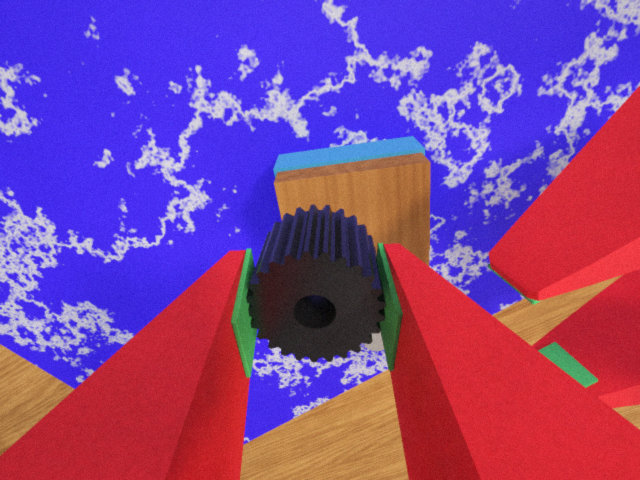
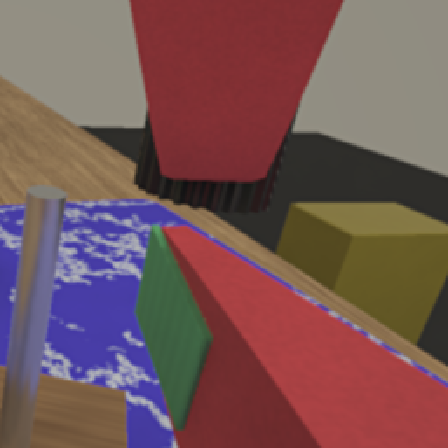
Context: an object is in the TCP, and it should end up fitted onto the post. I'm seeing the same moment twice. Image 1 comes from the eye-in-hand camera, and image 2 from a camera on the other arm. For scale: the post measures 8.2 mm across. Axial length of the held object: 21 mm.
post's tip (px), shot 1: [377, 341]
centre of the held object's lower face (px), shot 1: [319, 255]
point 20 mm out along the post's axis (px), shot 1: [389, 401]
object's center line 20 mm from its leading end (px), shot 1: [315, 307]
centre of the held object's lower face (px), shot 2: [199, 192]
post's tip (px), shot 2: [47, 192]
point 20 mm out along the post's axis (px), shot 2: [60, 93]
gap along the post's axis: 0.7 mm
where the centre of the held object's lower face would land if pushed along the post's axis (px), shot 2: [198, 195]
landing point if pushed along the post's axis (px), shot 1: [319, 254]
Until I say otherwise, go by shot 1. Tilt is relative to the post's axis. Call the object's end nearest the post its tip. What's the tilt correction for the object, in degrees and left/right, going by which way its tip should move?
2.2° left
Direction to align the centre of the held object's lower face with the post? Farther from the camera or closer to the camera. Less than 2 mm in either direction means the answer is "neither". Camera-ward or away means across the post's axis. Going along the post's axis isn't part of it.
farther
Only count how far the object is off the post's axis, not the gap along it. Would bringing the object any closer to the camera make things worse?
Yes
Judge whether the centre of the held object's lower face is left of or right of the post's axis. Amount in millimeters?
left, 12.9 mm
